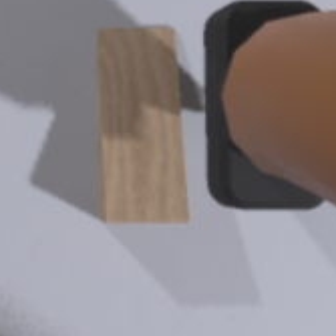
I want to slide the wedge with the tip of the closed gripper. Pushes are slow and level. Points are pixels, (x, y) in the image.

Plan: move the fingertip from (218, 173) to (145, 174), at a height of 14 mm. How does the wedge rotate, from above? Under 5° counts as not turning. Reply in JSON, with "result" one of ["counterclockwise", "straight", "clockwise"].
{"result": "clockwise"}
